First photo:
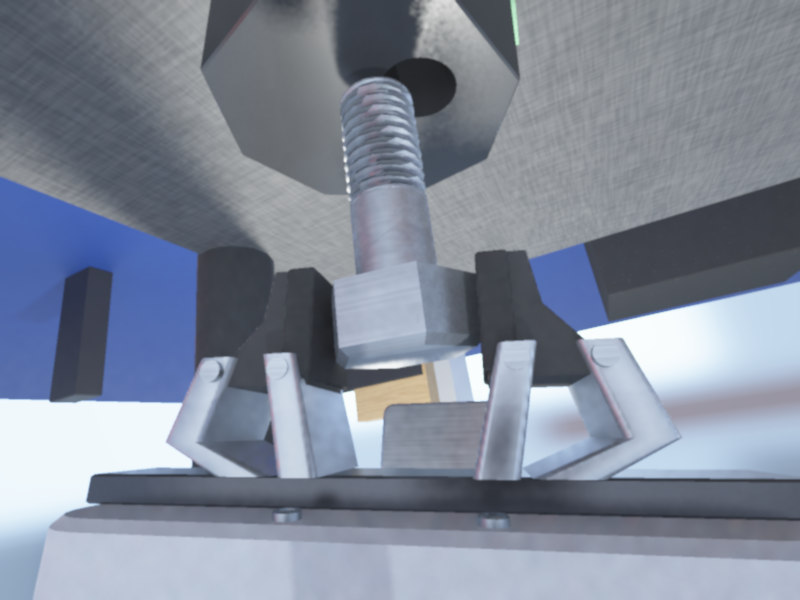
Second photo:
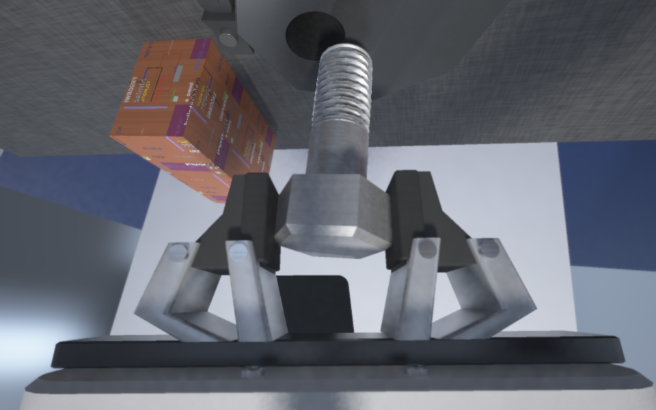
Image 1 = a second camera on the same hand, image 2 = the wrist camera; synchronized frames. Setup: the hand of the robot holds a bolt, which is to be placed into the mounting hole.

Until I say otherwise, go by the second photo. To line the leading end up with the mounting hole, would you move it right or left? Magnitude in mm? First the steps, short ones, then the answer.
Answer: Leading end at (346, 63), mounting hole at (315, 38)
Gap along the axis ≈ 7.0 mm
Pushed straight in, it lands at (345, 48)
Its miss has a component of 29.7 px right
Scale that way ≈ 2.73 px/mm
Offset = 29.7 / 2.73 = 10.9 mm
=> Left, 10.9 mm
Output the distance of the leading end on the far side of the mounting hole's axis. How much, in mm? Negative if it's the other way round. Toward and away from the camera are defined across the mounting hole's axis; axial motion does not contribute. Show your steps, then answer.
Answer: The second photo: leading end at (346, 63), mounting hole at (315, 38)
The first photo: leading end at (375, 103), mounting hole at (418, 90)
Let g be the gap along the axis, d the offset away from the second photo's camera, and s the offset to the right in the second photo
s ≈ 10.9 mm
In the second photo it looks 8.0 mm out along the axis: 0.69 g + 0.72 d - 0.04 s = 8.0
In the first photo it looks 2.6 mm out along the axis: 0.72 g - 0.68 d + 0.09 s = 2.6
Solving: g = 7.0 mm, d = 5.0 mm
=> +5.0
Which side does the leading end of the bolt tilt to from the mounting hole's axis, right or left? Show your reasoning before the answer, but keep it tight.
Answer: Leading end at (346, 63)
50 mm back along its center line: (335, 188)
If it were straight, that would be at (350, 190)
The difference has a component of 15.7 px left
At about 3.19 px/mm, that's 15.7 / 3.19 = 4.9 mm
Its back end leans asin(4.9 / 50) = 6° that way, so its leading end points right
=> Right
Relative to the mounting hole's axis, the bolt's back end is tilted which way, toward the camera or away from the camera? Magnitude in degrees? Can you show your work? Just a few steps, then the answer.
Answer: Leading end at (346, 63)
50 mm back along its center line: (335, 188)
If it were straight, that would be at (350, 190)
The difference has a component of 1.9 px toward the camera
At about 1.18 px/mm, that's 1.9 / 1.18 = 1.6 mm
Its back end leans asin(1.6 / 50) = 2° that way, so its leading end points away from the camera
=> Toward, 2 deg
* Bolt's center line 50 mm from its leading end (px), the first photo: (397, 278)
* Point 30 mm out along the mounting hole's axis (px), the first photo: (421, 183)
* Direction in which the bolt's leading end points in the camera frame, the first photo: [-0.12, -0.96, 0.27]
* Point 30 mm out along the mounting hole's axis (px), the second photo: (315, 108)
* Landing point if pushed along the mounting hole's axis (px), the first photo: (375, 82)
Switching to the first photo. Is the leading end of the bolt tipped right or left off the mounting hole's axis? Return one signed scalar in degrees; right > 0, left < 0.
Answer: -6
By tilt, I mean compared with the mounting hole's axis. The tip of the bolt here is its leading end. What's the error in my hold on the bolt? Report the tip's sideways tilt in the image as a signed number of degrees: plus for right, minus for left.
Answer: -6°
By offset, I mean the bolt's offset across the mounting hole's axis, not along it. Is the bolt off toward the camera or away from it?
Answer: toward
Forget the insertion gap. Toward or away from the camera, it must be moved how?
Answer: Away from the camera
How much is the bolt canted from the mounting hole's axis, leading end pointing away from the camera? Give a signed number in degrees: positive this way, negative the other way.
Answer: -1
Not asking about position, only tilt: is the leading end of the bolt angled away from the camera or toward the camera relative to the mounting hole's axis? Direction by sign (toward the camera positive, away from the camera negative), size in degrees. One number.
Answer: +1
